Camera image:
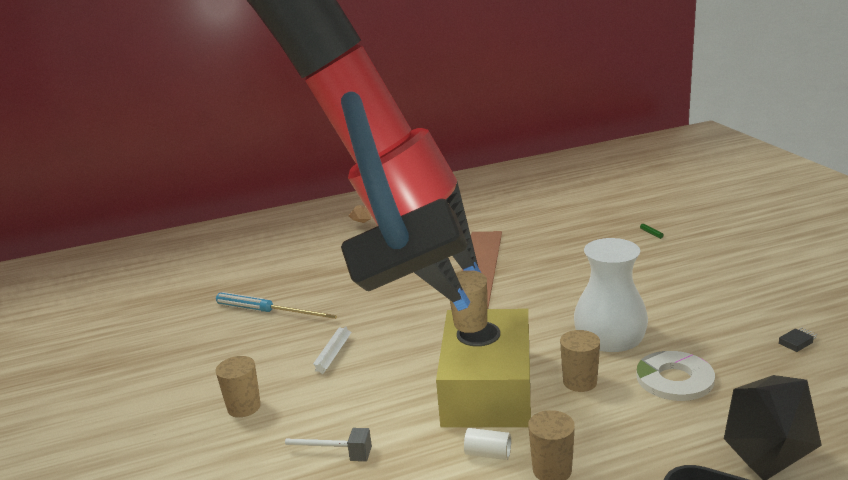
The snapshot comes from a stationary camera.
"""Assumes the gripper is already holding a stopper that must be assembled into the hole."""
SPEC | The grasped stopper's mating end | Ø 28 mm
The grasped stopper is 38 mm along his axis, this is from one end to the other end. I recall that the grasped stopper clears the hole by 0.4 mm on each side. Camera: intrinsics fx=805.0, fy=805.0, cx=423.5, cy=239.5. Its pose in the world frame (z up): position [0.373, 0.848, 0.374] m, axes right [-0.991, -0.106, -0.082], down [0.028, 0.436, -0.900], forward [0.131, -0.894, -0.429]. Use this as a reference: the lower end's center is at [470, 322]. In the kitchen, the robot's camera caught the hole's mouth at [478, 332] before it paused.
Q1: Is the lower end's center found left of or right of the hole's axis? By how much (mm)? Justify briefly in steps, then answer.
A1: Lower end at [470, 322], hole at [478, 332]
Gap along the axis ≈ 8.5 mm
Pushed straight in, it lands at [471, 331]
Its miss has a component of 7.1 px left
Scale that way ≈ 1.31 px/mm
Offset = 7.1 / 1.31 = 5.4 mm
Answer: left, 5.4 mm
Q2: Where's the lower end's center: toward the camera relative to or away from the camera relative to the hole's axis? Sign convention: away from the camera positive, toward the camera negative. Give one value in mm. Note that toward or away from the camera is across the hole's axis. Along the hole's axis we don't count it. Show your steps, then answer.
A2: Lower end at [470, 322], hole at [478, 332]
Gap along the axis ≈ 8.5 mm
Pushed straight in, it lands at [471, 331]
Its miss has a component of 0.9 px away from the camera
Scale that way ≈ 0.7 px/mm
Offset = 0.9 / 0.7 = 1.3 mm
Answer: +1.3
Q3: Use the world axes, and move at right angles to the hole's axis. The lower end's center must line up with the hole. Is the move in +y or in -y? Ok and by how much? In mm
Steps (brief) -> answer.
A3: Move right ≈ 5.4 mm, along [-1.00, -0.08, 0.00]
Move away from the camera ≈ -1.3 mm, along [0.08, -1.00, 0.00]
y: 5.4 × -0.08 + -1.3 × -1.0 = 0.9 mm
Answer: +y, 0.9 mm
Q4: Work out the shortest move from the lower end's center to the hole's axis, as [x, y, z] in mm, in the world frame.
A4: [-5.5, 0.9, 0.0]
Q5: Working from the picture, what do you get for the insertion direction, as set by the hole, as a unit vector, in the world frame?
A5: [0.00, 0.00, -1.00]
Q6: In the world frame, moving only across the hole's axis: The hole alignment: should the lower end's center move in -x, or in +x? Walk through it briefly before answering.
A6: Move right ≈ 5.4 mm, along [-1.00, -0.08, 0.00]
Move away from the camera ≈ -1.3 mm, along [0.08, -1.00, 0.00]
x: 5.4 × -1.0 + -1.3 × 0.08 = -5.5 mm
Answer: -x
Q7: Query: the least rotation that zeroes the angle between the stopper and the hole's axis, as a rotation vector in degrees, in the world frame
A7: [6, -1, 0]
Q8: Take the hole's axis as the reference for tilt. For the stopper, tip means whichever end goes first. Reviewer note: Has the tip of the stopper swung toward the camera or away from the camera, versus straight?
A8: The tip has swung 5° away from the camera.
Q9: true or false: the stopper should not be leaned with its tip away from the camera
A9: true
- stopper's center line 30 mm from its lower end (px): [467, 289]
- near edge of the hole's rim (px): [479, 342]
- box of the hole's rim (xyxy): [459, 322, 497, 342]
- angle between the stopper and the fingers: 28 deg
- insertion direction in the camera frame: [0.08, 0.90, 0.43]
